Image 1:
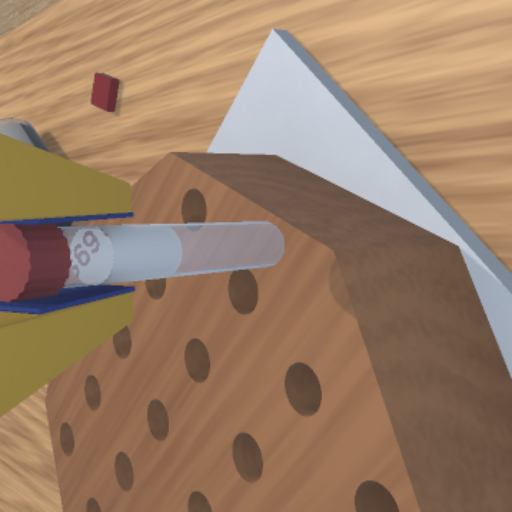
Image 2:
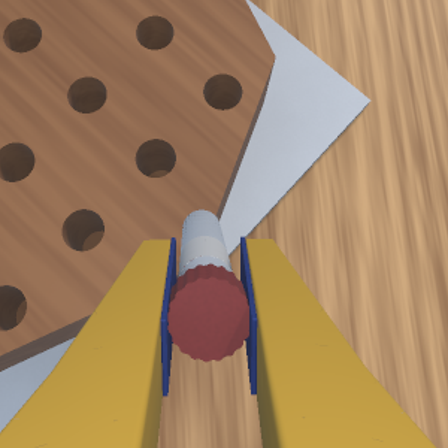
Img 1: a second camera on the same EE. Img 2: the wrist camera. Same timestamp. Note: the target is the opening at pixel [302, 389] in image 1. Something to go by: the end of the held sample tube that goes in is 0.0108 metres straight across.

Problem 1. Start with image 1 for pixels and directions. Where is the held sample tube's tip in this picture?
(266, 244)
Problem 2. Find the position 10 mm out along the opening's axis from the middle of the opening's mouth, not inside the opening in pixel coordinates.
(270, 393)
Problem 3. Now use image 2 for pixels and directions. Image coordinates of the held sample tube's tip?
(201, 228)
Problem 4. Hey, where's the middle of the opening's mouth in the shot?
(83, 230)
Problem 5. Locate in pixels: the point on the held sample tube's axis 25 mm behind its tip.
(203, 245)
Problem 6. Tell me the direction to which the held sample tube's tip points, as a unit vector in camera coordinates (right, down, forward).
[-0.04, -0.02, 1.00]
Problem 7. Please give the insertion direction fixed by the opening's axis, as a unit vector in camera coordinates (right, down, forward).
[-0.03, 0.32, 0.95]
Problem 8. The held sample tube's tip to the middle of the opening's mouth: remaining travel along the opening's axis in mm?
12.4 mm
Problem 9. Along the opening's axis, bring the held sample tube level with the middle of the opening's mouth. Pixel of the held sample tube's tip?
(201, 235)
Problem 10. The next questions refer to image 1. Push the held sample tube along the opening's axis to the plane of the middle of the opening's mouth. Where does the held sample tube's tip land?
(306, 242)
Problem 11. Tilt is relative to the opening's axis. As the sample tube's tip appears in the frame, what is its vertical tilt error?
Tip tilted up
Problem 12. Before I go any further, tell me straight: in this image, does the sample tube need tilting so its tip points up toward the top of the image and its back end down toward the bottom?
No
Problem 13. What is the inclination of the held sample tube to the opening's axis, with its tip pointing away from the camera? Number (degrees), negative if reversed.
20
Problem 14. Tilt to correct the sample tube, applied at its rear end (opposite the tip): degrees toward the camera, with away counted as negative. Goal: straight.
-20°
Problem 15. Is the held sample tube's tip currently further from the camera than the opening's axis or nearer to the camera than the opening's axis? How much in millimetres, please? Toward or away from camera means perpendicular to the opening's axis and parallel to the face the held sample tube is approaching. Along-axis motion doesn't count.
8.6 mm nearer
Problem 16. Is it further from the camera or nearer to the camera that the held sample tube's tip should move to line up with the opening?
further
